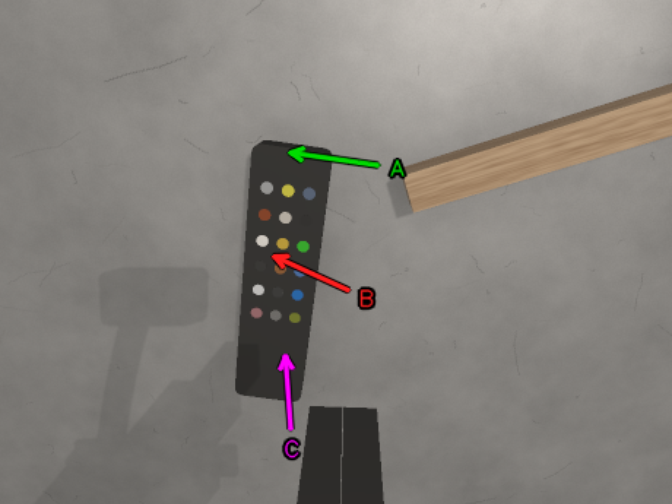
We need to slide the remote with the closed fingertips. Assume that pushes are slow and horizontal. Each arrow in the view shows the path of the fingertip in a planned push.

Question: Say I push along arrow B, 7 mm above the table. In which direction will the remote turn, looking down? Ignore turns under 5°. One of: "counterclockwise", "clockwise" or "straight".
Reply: counterclockwise
